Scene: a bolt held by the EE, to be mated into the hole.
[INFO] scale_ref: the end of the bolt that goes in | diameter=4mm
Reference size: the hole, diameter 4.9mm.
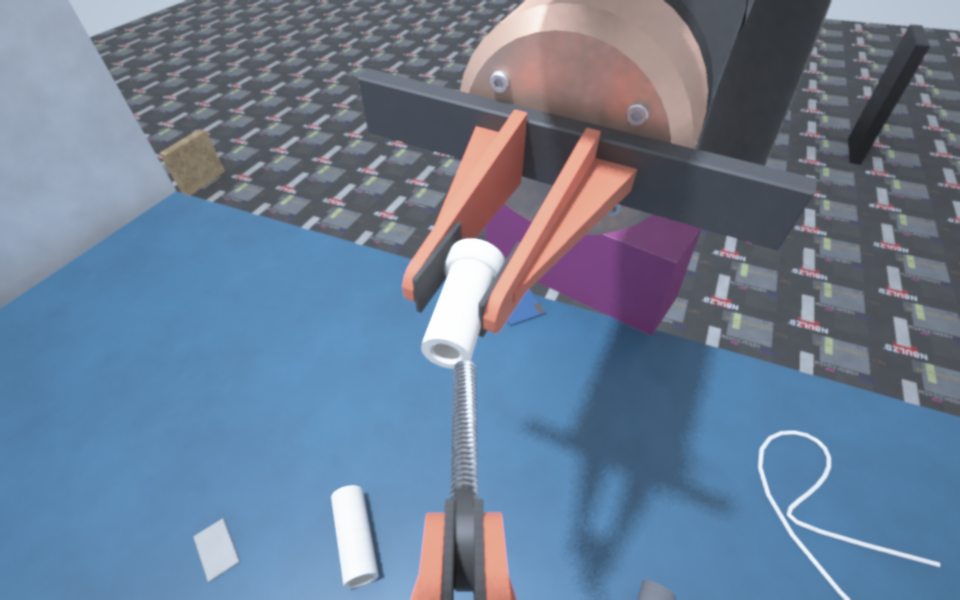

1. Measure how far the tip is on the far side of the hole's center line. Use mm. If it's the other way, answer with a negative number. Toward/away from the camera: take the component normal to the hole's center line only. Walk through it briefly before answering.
Tip at [464, 366], hole at [445, 353]
Gap along the axis ≈ 0.7 mm
Pushed straight in, it lands at [465, 363]
Its miss has a component of 2.6 px away from the camera
Scale that way ≈ 3.04 px/mm
Offset = 2.6 / 3.04 = 0.9 mm
So: 0.9
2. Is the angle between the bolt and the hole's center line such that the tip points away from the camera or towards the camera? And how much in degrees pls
away, 12°
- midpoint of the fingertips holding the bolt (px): [464, 521]
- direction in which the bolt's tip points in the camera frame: [-0.02, -0.66, 0.75]
